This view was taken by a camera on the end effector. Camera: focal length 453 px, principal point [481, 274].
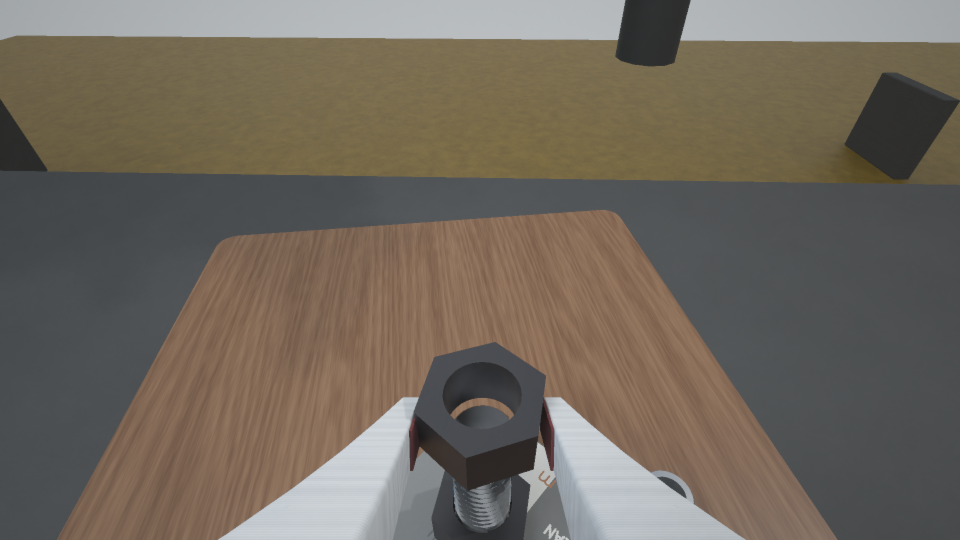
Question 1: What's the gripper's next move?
It's lined up and straight, so push it straight on.
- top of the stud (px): [482, 432]
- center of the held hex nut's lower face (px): [482, 428]
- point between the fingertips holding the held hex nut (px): [481, 413]
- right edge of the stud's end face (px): [513, 432]
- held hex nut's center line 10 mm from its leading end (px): [482, 403]
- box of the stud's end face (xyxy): [451, 405, 513, 461]
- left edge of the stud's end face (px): [451, 432]
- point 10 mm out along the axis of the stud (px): [482, 407]
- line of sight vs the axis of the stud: 31°
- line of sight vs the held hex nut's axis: 32°
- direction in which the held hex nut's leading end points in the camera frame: [0.00, 0.77, 0.64]
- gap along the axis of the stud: 1.6 mm
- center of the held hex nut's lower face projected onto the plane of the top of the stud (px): [482, 432]
